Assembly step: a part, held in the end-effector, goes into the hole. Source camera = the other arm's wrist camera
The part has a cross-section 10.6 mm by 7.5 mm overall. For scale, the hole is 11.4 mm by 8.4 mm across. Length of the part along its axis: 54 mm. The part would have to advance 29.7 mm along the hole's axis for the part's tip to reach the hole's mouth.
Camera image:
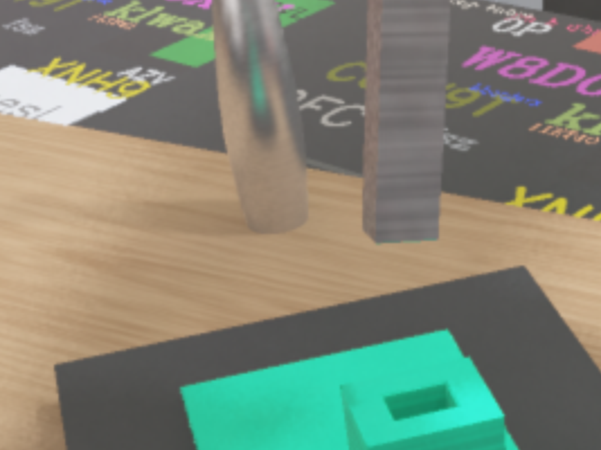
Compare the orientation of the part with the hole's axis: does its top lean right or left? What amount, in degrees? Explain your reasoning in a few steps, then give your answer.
Tip at (399, 235)
30 mm back along its center line: (407, 41)
If it were straight, that would be at (380, 51)
The difference has a component of 27.4 px right
At about 6.66 px/mm, that's 27.4 / 6.66 = 4.1 mm
Its top leans asin(4.1 / 30) = 8° that way, so its tip points left
So: right, 8 degrees
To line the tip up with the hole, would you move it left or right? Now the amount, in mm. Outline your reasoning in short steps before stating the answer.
Tip at (399, 235), hole at (419, 400)
Gap along the axis ≈ 29.7 mm
Pushed straight in, it lands at (415, 391)
Its miss has a component of 3.4 px left
Scale that way ≈ 5.77 px/mm
Offset = 3.4 / 5.77 = 0.6 mm
So: right, 0.6 mm
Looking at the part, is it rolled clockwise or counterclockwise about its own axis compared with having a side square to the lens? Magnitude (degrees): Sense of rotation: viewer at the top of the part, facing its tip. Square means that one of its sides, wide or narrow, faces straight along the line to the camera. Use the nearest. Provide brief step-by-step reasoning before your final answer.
Across its tip, its midline runs from (368, 237) to (430, 234)
Square to the camera, that would run from (367, 234) to (432, 237)
So it's rolled about 18° counterclockwise
So: counterclockwise, 18 degrees
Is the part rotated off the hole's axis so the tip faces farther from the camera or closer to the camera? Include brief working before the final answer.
If it were straight, the part would be seen about 64° from end-on
It's seen about 74° from end-on
Its top leans 74 - 64 = 10° farther from the camera, so its tip points closer to the camera
So: closer
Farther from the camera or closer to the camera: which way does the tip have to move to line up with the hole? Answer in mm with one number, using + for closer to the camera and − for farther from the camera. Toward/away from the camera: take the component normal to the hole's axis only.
+2.9
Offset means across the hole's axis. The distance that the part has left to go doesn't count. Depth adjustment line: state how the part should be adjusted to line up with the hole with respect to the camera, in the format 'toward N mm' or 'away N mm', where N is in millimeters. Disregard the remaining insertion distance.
toward 2.9 mm
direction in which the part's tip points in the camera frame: [-0.03, 0.87, 0.49]
